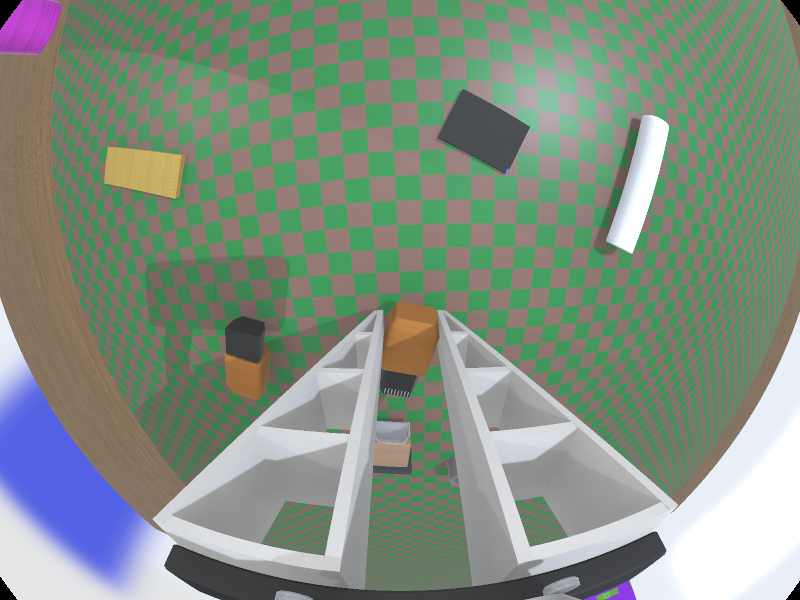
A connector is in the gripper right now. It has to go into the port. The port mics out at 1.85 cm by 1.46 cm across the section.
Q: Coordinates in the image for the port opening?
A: [391, 432]

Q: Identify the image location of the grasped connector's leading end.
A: [395, 385]

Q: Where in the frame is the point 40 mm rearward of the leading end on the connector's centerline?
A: [415, 317]

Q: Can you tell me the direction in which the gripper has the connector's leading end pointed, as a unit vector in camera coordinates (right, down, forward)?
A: [-0.21, 0.85, 0.48]

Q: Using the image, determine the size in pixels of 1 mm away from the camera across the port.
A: 1.3

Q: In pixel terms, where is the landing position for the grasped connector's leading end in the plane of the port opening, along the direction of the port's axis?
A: [392, 428]

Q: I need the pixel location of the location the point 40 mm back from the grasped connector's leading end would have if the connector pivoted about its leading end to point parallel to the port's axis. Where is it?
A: [402, 312]

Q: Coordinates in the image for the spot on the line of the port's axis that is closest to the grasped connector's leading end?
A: [395, 389]

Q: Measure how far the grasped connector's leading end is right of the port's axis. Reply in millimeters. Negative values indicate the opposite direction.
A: 0

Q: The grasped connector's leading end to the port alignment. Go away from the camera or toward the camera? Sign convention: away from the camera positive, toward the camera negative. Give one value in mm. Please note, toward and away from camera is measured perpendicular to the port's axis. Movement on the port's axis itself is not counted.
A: -3

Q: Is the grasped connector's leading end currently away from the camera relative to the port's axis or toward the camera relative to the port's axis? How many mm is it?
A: Away, 3 mm

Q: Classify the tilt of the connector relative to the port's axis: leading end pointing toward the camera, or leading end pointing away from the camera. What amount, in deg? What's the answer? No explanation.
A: Away, 5°

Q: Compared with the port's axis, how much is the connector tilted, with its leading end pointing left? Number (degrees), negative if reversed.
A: 8
